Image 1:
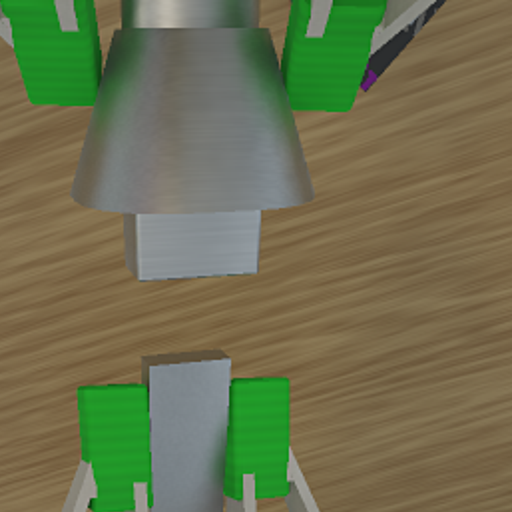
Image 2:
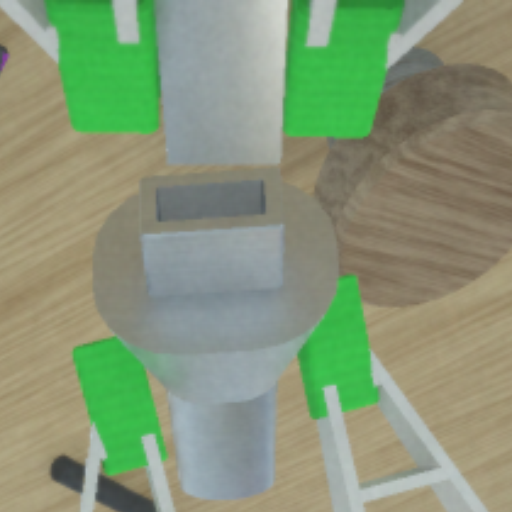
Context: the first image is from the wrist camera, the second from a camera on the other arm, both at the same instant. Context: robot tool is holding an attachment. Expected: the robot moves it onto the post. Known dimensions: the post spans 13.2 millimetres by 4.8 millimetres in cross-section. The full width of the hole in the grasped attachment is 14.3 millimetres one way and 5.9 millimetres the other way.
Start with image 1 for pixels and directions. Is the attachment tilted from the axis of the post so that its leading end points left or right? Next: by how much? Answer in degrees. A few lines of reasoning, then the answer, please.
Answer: Leading end at [191, 270]
30 mm back along its center line: [191, 29]
If it were straight, that would be at [195, 29]
The difference has a component of 4.6 px left
At about 7.59 px/mm, that's 4.6 / 7.59 = 0.6 mm
Its tail end leans asin(0.6 / 30) = 1° that way, so its leading end points right
Answer: Right, 1 degree

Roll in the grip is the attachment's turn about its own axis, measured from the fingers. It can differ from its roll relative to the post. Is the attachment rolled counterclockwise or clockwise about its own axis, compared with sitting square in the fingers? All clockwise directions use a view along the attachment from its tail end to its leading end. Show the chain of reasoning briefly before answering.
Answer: Across its leading end, its midline runs from [130, 274] to [249, 266]
Square in the fingers, that would run from [129, 270] to [252, 270]
So it's rolled about 15° counterclockwise
Answer: Counterclockwise

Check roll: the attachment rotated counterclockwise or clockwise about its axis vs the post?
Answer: Clockwise

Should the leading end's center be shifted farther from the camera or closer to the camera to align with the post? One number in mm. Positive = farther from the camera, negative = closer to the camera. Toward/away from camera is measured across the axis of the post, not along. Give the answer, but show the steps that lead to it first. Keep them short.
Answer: Image 1: leading end at [191, 270], post at [185, 357]
Image 2: leading end at [210, 200], post at [224, 148]
Let g be the gap along the axis, d the offset away from image 1's camera, and s the offset to the right in image 1
s ≈ 0.6 mm
In image 1 it looks 12.8 mm out along the axis: 0.95 g + 0.32 d = 12.8
In image 2 it looks 5.8 mm out along the axis: 0.76 g - 0.62 d + 0.18 s = 5.8
Solving: g = 11.7 mm, d = 5.2 mm
Answer: -5.2
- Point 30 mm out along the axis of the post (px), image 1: [189, 136]
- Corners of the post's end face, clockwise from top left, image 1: [140, 356], [220, 348], [231, 358], [149, 366]
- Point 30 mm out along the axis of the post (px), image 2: [228, 330]
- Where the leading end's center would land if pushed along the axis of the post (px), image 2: [207, 118]
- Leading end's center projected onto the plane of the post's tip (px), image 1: [189, 346]
